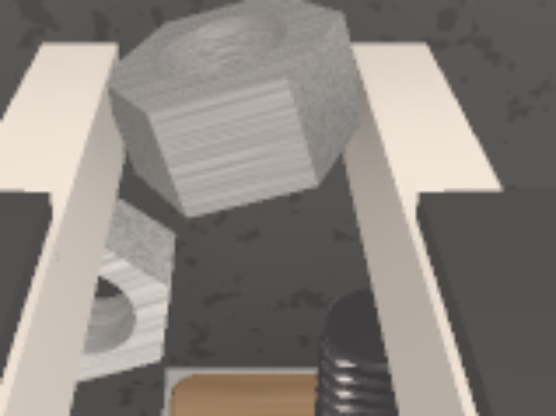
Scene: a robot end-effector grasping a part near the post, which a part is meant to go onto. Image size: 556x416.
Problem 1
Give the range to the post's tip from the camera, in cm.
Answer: 13.3 cm
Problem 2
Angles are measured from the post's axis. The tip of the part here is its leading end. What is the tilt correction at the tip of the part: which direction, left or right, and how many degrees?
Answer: Left, 16.2°
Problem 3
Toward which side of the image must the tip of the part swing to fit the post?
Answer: Left
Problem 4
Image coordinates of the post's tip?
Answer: (385, 324)
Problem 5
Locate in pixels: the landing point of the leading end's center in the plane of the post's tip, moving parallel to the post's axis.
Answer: (249, 269)
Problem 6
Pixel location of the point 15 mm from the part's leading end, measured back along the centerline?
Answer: (222, 58)
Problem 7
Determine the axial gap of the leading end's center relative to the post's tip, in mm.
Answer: 23.8 mm
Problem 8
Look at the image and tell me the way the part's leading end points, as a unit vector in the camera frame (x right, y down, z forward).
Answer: [0.28, 0.87, 0.41]
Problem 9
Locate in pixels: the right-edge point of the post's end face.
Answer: (443, 326)
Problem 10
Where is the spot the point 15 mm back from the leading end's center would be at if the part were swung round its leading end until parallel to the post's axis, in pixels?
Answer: (251, 55)
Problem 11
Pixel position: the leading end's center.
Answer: (250, 145)
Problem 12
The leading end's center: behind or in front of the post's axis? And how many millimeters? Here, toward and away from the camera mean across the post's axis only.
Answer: Behind, 11.7 mm
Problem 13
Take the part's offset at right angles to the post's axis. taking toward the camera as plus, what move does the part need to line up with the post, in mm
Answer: +11.7 mm
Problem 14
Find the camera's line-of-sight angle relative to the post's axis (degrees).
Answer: 48.8°
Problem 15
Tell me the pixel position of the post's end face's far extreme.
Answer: (384, 287)
